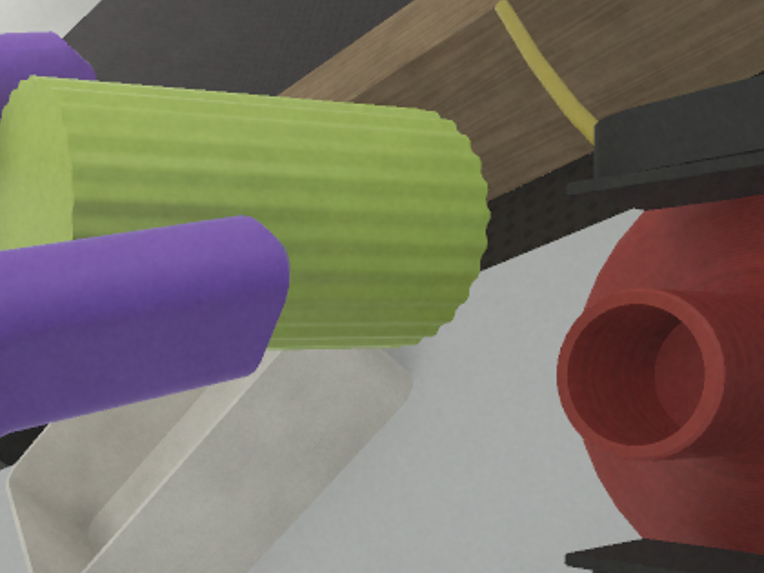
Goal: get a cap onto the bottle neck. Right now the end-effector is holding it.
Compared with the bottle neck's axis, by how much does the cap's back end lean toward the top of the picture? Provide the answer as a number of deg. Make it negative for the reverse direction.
-2

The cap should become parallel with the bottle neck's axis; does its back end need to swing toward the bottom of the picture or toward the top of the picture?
up

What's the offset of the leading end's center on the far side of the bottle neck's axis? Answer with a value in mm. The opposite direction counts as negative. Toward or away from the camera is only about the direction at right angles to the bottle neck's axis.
+11.7

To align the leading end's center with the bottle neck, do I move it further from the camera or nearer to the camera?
nearer

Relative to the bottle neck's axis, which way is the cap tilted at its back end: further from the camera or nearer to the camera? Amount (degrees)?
3° further

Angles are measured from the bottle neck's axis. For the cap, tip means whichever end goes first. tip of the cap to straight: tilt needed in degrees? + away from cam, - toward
+3°

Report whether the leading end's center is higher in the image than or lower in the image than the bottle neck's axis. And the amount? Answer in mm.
10.0 mm higher

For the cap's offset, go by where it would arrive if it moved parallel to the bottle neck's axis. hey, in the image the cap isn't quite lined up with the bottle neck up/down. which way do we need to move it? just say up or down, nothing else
down
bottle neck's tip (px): (631, 374)
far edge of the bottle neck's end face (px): (554, 366)
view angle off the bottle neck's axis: 35°
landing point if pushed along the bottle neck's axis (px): (508, 239)
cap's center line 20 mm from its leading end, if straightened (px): (174, 213)
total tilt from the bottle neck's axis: 4°
